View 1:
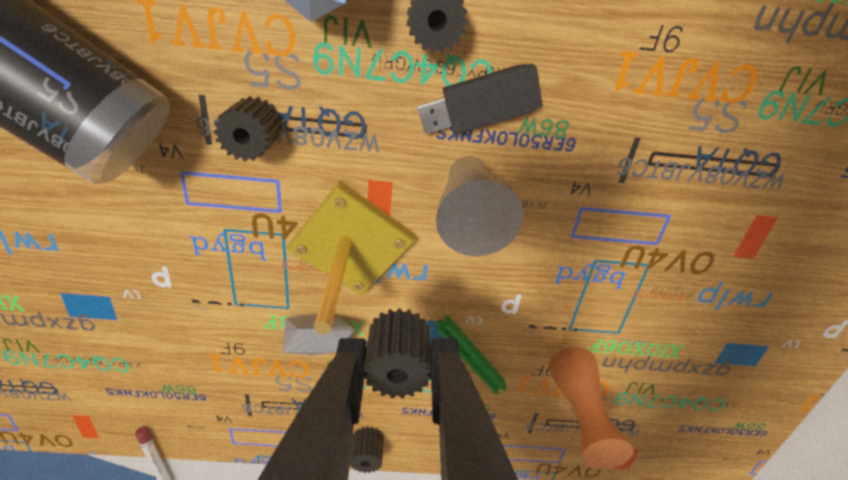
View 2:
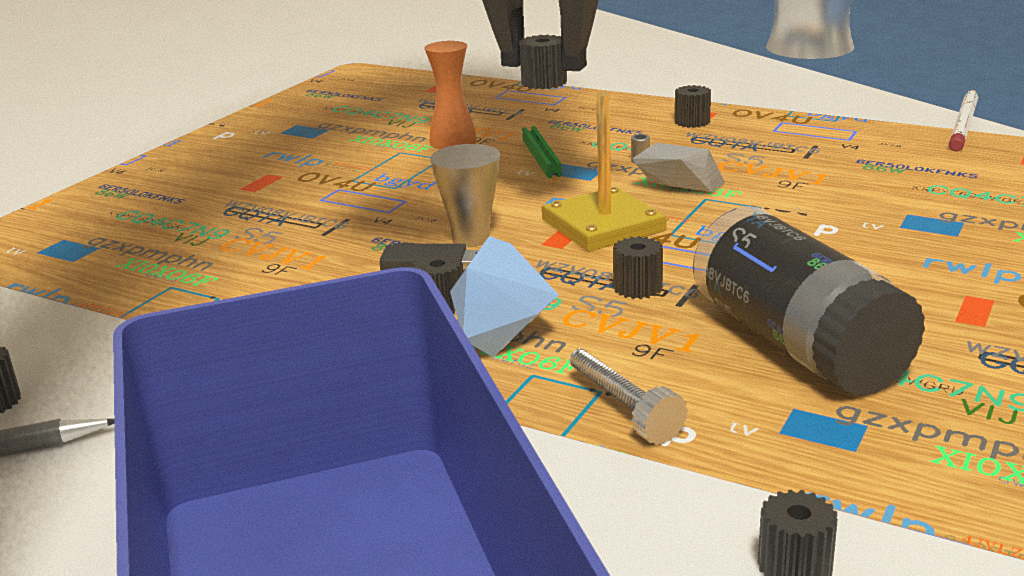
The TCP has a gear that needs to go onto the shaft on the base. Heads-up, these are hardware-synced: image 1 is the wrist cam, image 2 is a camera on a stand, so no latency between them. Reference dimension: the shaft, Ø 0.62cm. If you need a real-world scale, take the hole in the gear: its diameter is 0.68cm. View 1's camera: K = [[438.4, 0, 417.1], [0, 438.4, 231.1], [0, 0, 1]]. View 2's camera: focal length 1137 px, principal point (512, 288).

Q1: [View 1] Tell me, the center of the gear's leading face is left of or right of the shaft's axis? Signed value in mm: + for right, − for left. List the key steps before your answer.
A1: Leading end at (399, 331), shaft at (322, 328)
Gap along the axis ≈ 3.9 mm
Pushed straight on, it lands at (399, 323)
Its miss has a component of 75.7 px right
Scale that way ≈ 2.76 px/mm
Offset = 75.7 / 2.76 = 27.4 mm
=> +27.4
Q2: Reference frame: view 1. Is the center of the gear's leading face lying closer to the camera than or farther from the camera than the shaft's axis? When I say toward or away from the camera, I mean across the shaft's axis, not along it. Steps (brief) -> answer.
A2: View 1: leading end at (399, 331), shaft at (322, 328)
View 2: leading end at (544, 82), shaft at (602, 93)
Let g be the gap along the axis, d the offset away from view 1's camera, and s the offset to the right in view 1
s ≈ 27.5 mm
In view 1 it looks -4.8 mm out along the axis: 0.7 g + 0.71 d - 0.08 s = -4.8
In view 2 it looks 5.9 mm out along the axis: 0.95 g + 0.26 d + 0.15 s = 5.9
Solving: g = 3.9 mm, d = -7.5 mm
=> closer
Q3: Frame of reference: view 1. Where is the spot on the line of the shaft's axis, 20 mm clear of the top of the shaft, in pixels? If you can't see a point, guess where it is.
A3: (311, 371)
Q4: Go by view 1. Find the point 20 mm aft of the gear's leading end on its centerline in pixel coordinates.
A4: (397, 375)
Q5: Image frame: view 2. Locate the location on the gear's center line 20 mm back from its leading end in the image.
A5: (542, 40)
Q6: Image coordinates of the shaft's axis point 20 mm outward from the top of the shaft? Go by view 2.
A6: (602, 51)
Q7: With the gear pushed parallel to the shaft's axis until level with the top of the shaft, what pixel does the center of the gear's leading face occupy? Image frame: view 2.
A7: (544, 90)
